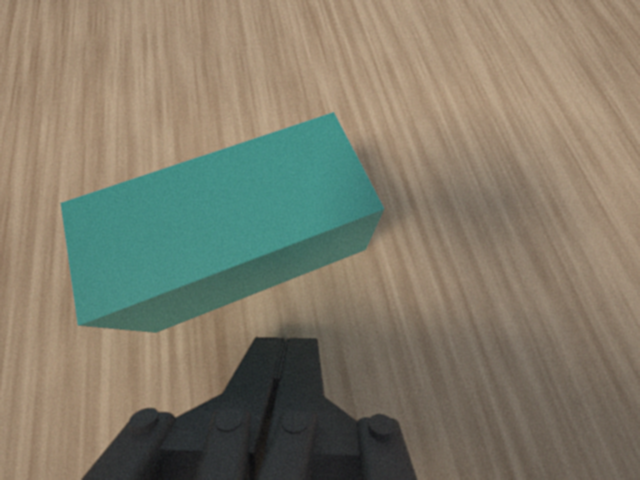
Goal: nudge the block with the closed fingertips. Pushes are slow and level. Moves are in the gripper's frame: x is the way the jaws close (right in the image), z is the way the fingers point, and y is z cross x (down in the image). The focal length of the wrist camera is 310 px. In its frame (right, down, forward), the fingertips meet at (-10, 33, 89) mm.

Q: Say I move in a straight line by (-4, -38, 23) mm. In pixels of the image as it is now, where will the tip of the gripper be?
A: (281, 212)

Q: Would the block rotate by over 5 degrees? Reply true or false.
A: true

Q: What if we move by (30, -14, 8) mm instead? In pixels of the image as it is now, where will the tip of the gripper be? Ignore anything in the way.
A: (387, 300)

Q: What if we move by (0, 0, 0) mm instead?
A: (286, 355)

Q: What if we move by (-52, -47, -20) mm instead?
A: (4, 188)

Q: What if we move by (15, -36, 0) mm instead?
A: (341, 233)
